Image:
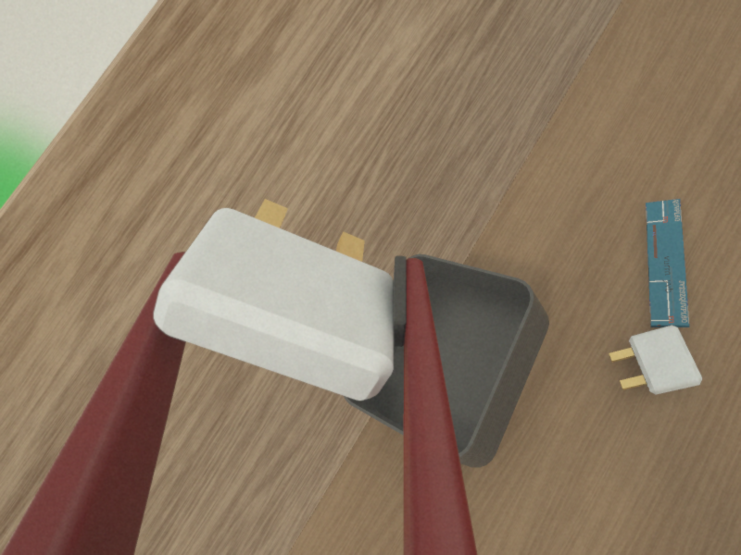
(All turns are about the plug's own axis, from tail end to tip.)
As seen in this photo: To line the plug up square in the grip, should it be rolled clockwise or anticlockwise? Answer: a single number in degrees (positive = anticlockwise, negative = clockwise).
24
